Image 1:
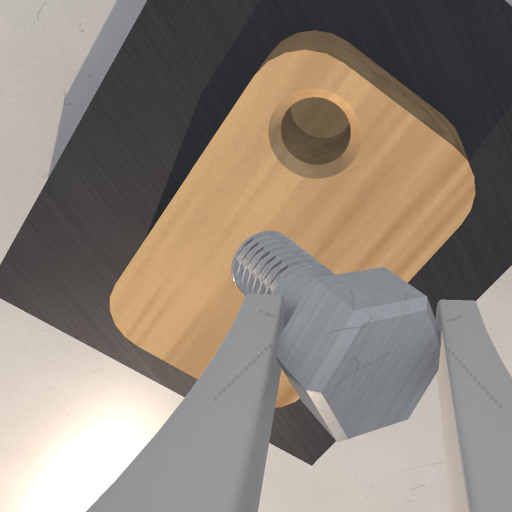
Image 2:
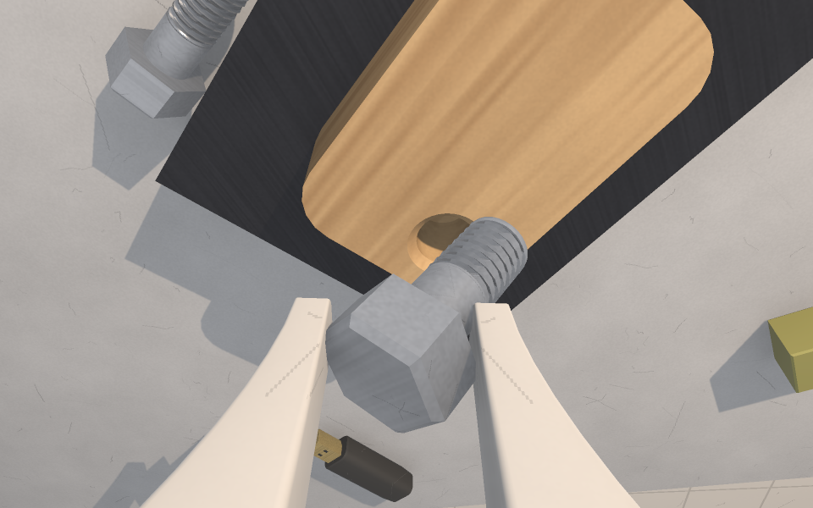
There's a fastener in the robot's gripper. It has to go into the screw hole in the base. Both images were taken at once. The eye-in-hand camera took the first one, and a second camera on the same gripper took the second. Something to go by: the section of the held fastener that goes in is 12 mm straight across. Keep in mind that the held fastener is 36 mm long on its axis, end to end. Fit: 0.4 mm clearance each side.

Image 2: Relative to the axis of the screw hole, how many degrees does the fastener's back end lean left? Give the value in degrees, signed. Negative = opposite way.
33.8

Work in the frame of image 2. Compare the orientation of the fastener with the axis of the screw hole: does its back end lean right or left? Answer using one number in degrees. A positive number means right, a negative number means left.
-33.8

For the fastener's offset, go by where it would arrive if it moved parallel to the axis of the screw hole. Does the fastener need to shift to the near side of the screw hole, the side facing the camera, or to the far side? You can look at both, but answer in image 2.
far

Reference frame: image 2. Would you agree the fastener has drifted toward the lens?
Yes
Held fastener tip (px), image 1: x=263, y=262
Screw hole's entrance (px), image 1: x=315, y=135
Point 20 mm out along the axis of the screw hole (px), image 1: x=304, y=176
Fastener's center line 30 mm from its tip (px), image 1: x=362, y=351
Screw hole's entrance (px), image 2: x=446, y=245
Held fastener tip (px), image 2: x=498, y=244
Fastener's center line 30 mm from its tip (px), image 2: x=398, y=355
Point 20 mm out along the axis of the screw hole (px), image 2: x=450, y=310
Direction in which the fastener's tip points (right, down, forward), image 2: [0.57, -0.53, 0.63]
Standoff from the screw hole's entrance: 19.7 mm
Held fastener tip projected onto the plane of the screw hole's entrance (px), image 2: x=487, y=184
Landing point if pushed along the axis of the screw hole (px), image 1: x=278, y=212

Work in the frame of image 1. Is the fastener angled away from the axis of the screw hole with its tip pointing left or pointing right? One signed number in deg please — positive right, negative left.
-31.5
